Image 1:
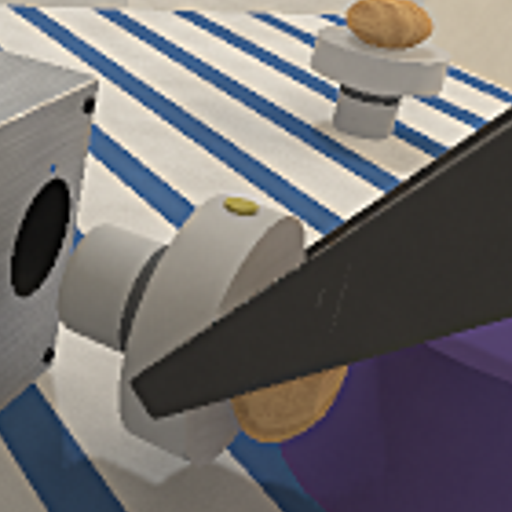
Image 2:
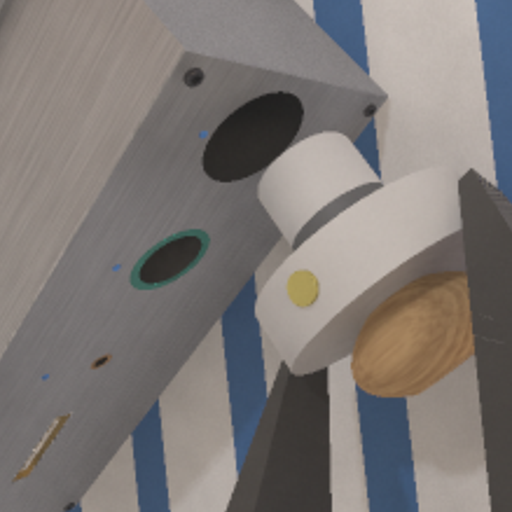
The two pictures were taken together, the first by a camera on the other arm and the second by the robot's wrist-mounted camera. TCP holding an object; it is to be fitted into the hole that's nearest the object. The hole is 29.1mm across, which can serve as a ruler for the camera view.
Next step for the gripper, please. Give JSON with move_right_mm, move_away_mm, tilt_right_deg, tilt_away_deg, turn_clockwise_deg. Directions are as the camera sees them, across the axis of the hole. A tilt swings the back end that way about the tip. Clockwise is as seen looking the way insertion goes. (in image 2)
{"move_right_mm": -4.2, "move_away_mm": -4.6, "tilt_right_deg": 5, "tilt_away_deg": -3, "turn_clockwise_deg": 0}
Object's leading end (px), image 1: (87, 275)
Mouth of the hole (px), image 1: (41, 238)
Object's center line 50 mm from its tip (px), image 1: (290, 359)
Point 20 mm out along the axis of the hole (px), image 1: (120, 265)
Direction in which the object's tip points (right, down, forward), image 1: [-0.80, -0.32, 0.50]
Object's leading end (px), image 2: (302, 167)
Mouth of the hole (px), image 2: (255, 138)
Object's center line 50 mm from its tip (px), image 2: (423, 333)
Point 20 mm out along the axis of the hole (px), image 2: (303, 195)
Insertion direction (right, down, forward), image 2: [-0.63, -0.70, 0.34]
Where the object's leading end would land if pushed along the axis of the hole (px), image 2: (274, 135)
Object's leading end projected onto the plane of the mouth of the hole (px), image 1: (41, 259)
